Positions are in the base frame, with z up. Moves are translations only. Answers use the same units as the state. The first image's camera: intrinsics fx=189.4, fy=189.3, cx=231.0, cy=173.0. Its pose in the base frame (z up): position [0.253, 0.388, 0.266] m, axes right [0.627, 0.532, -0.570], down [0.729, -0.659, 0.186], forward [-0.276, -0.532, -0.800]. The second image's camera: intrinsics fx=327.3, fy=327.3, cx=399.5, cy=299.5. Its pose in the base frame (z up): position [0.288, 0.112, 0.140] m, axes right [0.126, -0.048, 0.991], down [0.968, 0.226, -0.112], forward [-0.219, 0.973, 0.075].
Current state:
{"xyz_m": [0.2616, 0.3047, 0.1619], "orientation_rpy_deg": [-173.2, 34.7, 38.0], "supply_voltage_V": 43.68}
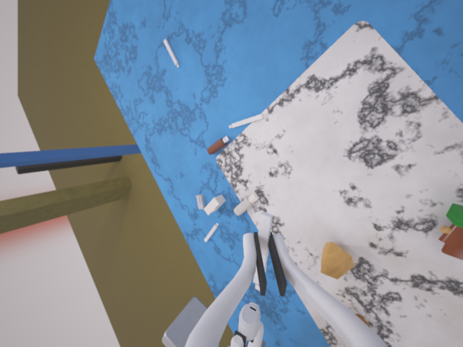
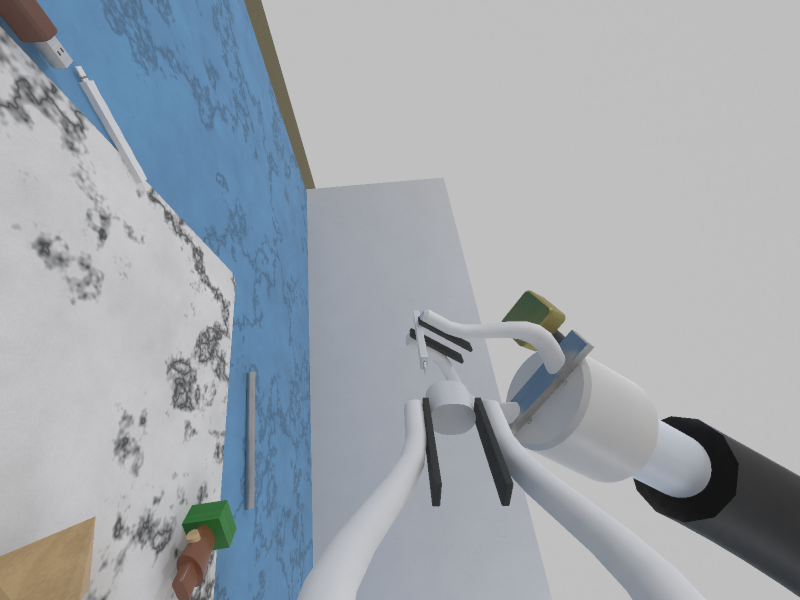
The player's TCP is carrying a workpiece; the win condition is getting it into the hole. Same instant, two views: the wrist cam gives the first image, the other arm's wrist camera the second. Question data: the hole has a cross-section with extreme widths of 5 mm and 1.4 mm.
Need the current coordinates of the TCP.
[0.2616, 0.3047, 0.1619]
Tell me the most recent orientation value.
[-173.2, 34.7, 38.0]
